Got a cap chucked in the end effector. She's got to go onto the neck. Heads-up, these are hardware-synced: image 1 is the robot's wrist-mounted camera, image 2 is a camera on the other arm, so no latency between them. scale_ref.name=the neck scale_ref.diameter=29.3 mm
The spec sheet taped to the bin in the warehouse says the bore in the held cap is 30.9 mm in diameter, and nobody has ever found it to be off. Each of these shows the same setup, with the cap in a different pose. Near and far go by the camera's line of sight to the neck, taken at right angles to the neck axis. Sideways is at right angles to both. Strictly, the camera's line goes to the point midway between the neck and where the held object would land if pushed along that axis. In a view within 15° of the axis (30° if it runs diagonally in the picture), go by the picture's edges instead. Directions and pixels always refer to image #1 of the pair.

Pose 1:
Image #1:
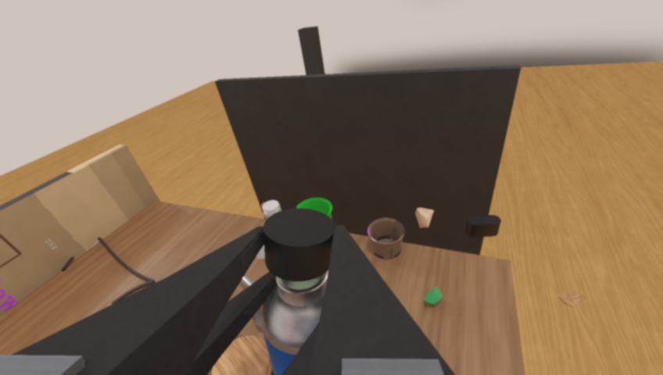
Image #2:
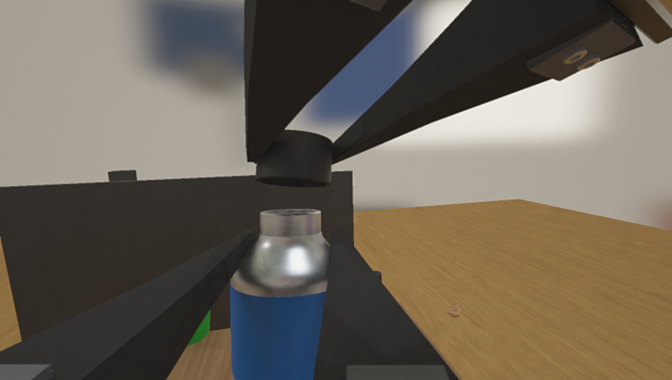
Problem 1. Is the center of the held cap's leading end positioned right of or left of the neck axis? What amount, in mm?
0.5 mm left
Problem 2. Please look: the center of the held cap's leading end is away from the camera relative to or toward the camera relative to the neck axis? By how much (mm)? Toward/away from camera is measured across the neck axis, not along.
3.2 mm toward

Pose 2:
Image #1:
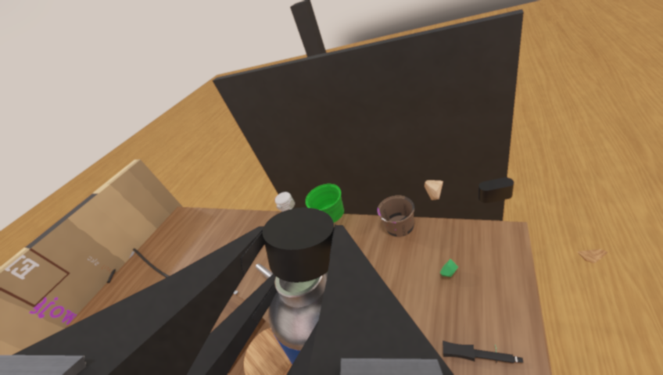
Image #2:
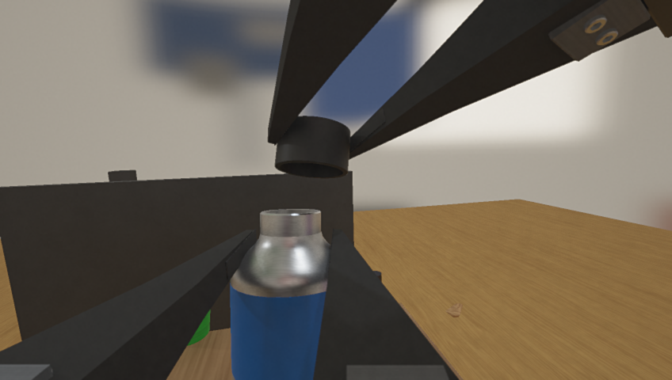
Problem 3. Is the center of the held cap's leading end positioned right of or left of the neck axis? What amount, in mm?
5.7 mm right
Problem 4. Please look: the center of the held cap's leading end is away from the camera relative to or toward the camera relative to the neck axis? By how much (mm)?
8.6 mm toward

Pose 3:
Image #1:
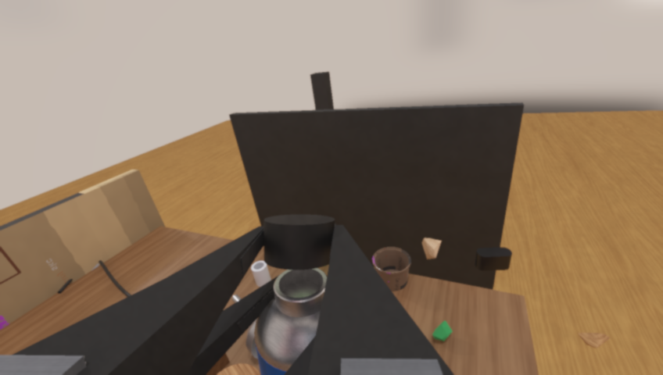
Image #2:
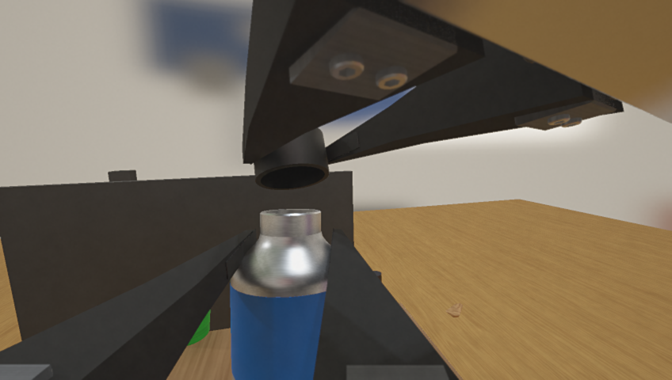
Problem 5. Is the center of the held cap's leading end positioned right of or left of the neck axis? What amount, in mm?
0.2 mm right
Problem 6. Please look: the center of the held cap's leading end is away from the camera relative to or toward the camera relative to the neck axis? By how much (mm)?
2.0 mm toward

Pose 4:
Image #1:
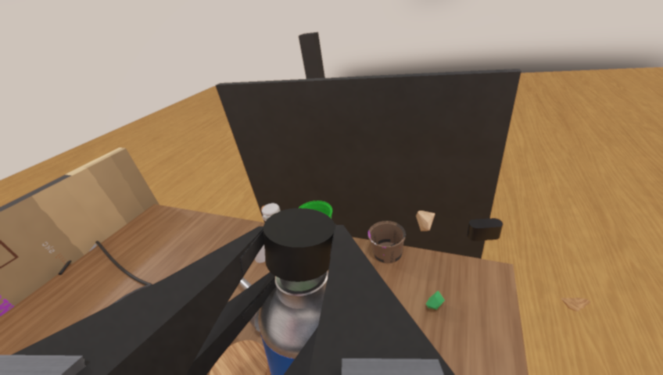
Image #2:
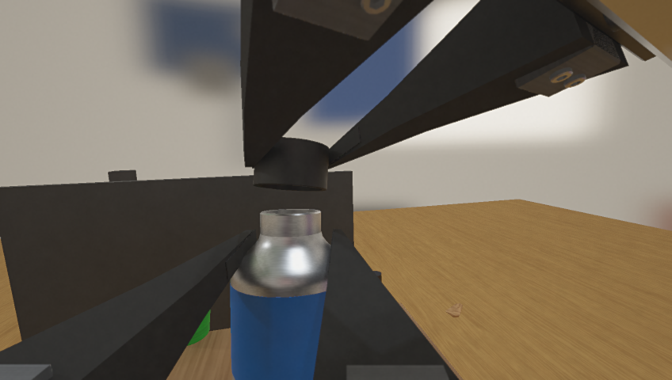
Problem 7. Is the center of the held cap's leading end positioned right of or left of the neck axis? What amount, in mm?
0.0 mm
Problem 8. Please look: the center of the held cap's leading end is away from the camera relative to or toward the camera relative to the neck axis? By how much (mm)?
0.1 mm away
